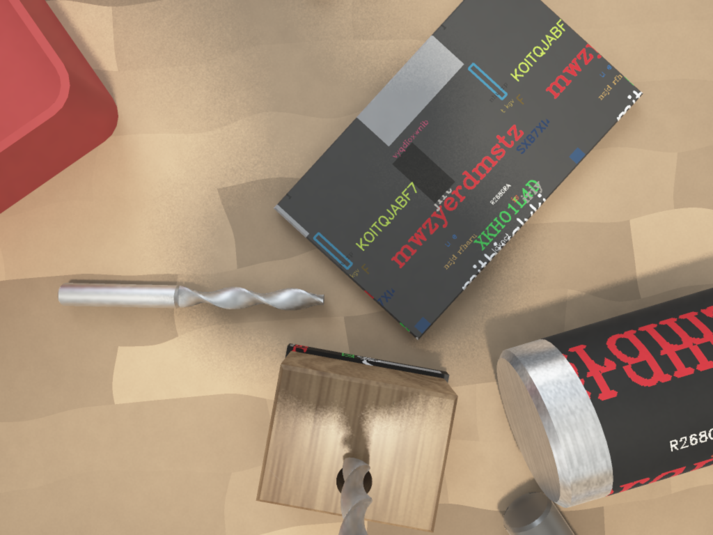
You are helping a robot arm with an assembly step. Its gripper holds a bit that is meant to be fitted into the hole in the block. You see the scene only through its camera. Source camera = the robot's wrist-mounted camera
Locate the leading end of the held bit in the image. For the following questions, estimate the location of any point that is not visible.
(356,464)
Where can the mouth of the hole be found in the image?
(354,481)
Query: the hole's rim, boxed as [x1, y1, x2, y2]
[336, 463, 372, 499]
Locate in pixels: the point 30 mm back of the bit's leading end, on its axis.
(356,519)
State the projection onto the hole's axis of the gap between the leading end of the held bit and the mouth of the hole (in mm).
2.3 mm
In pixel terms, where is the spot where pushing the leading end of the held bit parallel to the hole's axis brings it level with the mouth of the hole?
(356,461)
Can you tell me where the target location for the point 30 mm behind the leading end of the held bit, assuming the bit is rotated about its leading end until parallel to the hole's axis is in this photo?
(356,519)
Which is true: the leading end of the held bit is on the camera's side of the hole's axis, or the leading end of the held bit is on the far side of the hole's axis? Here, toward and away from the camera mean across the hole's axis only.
camera's side
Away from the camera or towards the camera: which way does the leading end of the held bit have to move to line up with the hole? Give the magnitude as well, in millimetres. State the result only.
away, 5.5 mm
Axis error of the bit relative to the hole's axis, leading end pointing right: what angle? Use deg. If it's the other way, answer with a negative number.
0
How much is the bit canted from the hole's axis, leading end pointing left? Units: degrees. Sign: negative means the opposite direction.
0
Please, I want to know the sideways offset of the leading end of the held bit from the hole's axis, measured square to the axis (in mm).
5.6 mm
